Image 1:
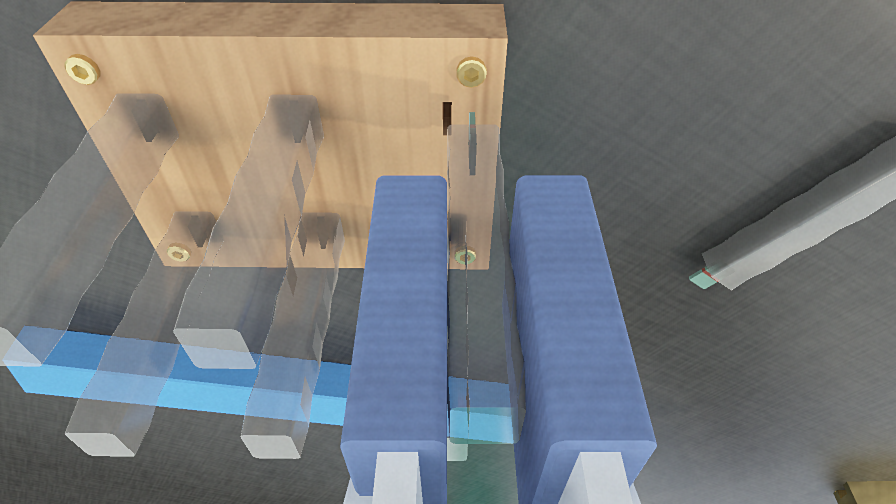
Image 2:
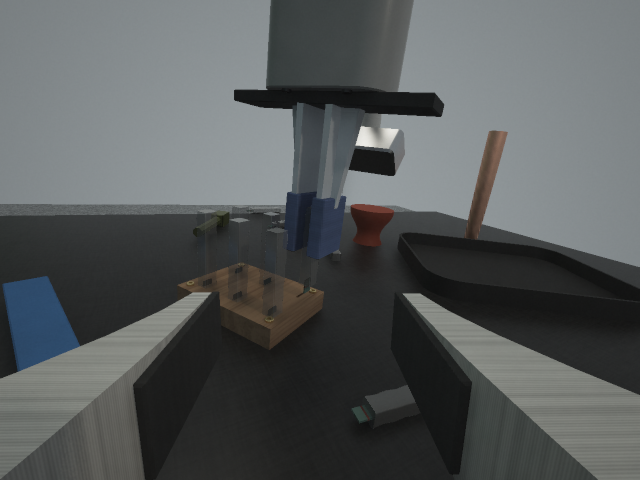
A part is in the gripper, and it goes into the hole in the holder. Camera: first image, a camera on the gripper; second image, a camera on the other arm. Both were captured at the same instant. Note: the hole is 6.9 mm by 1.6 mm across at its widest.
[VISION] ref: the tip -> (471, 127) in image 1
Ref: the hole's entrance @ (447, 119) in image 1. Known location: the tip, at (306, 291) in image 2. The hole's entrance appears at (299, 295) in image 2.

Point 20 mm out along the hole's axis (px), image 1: (445, 194)
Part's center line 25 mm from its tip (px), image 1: (476, 231)
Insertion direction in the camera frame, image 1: [0.01, -0.73, 0.68]
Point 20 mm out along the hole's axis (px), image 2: (302, 266)
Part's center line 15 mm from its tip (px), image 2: (308, 269)
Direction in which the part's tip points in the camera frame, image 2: [-0.11, 0.95, 0.29]
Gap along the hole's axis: 4 mm
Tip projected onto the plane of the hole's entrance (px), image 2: (305, 296)
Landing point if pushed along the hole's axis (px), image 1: (471, 115)

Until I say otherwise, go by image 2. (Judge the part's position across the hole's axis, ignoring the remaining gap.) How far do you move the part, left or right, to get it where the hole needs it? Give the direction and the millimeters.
4 mm left

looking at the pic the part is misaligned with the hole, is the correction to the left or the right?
to the left

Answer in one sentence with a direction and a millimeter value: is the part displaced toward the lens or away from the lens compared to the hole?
It is displaced 1 mm toward the lens.

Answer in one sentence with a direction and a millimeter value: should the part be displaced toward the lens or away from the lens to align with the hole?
It should be displaced 1 mm away from the lens.

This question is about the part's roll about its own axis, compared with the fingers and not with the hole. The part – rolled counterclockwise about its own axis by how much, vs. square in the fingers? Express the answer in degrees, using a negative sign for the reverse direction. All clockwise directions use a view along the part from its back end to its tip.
0.0

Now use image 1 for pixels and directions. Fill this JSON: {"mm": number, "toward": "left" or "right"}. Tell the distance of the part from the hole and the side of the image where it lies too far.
{"mm": 4, "toward": "right"}

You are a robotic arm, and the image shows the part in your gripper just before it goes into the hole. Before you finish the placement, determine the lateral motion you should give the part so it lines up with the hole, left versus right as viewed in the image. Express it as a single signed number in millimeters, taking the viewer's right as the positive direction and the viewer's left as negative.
-4 mm
